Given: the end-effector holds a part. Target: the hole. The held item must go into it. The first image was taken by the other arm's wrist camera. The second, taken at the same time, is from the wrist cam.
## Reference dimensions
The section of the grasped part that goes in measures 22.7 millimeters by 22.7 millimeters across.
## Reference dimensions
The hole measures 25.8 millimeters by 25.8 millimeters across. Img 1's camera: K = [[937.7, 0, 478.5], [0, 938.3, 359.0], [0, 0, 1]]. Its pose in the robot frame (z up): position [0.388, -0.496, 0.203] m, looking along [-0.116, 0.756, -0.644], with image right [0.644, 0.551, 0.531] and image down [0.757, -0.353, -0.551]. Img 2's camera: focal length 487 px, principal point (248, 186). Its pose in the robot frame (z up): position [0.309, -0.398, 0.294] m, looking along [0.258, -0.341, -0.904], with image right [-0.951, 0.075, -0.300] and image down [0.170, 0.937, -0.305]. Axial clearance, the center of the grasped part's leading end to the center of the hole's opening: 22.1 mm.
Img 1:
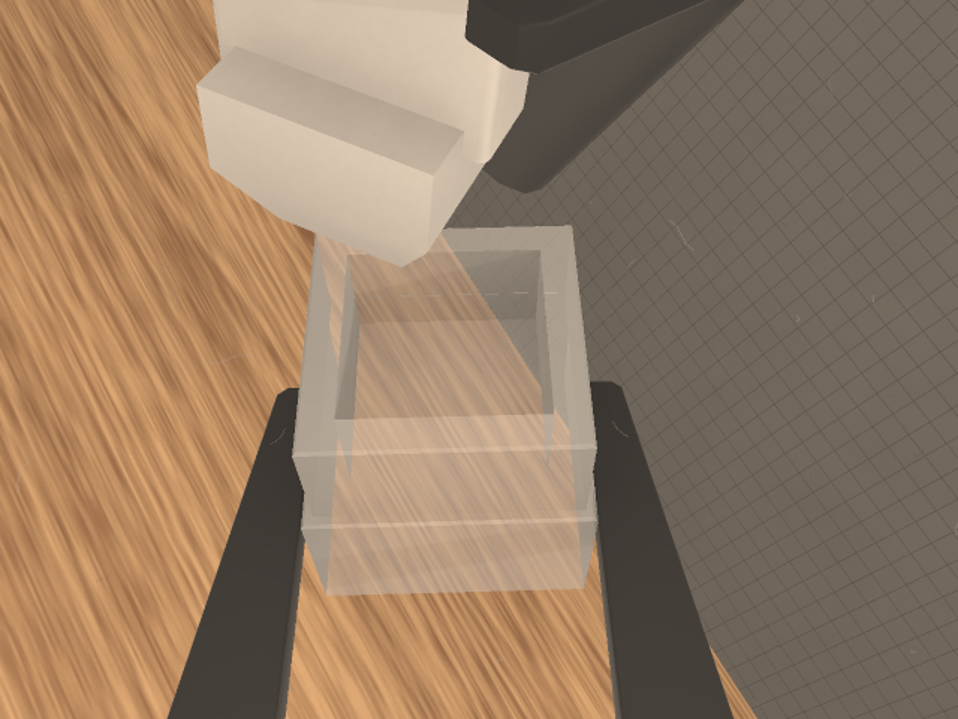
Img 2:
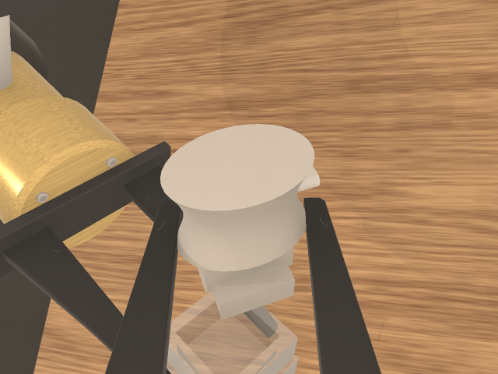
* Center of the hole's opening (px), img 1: (444, 329)
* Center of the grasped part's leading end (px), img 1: (371, 199)
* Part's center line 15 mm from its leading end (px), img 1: (373, 84)
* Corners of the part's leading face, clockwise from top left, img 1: (344, 138), (458, 182), (401, 267), (278, 218)
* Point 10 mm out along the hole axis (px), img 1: (440, 277)
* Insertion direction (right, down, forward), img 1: [0.01, 0.58, 0.81]
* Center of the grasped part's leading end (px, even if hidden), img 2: (246, 289)
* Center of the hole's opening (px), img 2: (227, 334)
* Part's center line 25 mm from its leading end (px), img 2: (243, 246)
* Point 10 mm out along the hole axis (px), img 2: (228, 319)
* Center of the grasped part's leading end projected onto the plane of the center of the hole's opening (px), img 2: (243, 323)
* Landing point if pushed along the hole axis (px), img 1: (389, 325)
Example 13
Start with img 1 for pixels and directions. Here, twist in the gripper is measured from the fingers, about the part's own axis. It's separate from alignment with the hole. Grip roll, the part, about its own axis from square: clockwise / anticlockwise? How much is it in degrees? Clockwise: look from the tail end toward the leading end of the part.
19° anticlockwise
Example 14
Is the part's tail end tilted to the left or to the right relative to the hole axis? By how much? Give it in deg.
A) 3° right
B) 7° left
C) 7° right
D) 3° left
C
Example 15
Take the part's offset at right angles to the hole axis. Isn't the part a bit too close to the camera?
No
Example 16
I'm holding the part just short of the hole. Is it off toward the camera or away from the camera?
It's off away from the camera.
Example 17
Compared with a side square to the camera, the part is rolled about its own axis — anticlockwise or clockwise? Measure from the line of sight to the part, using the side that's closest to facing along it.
Clockwise
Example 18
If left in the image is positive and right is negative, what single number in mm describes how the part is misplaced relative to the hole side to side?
+7 mm
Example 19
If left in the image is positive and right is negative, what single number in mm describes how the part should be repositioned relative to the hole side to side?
-7 mm
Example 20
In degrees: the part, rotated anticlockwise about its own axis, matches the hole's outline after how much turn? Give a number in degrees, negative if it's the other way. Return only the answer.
25
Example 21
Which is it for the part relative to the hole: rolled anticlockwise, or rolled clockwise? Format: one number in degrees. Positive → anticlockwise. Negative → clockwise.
-25
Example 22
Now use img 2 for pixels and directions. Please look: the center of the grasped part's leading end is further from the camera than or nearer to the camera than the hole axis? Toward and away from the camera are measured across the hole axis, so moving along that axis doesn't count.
Further
